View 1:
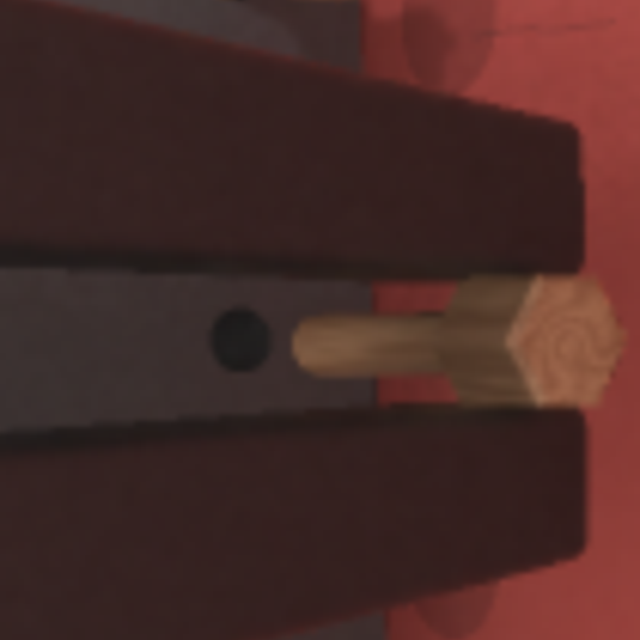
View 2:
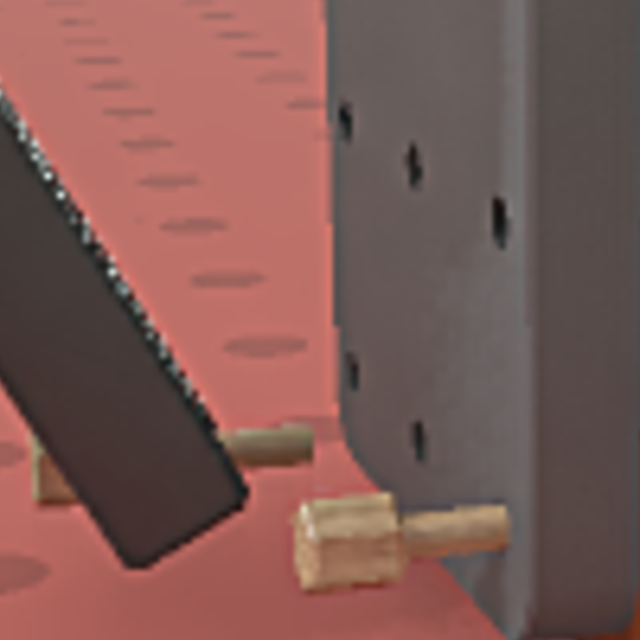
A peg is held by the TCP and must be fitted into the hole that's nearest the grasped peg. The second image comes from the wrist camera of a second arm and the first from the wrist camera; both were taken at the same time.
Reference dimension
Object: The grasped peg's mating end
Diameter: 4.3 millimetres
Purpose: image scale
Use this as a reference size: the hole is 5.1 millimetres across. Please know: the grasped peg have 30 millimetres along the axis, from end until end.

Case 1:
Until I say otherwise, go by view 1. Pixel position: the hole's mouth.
[241, 340]
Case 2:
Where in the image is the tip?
[319, 344]
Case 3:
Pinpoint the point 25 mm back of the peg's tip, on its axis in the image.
[527, 341]
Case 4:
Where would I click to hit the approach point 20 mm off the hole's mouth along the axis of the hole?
[390, 323]
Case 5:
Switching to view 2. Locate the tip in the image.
[311, 444]
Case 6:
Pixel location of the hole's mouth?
[419, 441]
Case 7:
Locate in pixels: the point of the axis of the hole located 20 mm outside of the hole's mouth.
[239, 460]
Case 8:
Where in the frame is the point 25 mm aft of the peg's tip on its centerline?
[77, 463]
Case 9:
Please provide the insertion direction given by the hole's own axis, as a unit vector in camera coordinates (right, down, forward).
[0.95, -0.11, 0.29]
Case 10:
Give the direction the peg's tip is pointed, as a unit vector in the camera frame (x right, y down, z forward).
[0.96, -0.09, 0.25]
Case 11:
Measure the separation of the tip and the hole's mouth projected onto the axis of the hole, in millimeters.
11.9 mm
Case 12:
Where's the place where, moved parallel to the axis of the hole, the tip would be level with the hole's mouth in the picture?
[416, 433]
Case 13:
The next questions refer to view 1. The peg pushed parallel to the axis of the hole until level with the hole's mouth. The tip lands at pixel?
[234, 353]
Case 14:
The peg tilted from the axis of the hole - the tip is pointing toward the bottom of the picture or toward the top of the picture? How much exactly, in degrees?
Up, 3 degrees
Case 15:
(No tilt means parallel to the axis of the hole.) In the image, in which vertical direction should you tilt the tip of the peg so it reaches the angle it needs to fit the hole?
Down
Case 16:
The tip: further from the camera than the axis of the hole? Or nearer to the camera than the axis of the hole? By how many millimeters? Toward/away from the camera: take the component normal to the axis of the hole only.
Nearer, 0.7 mm
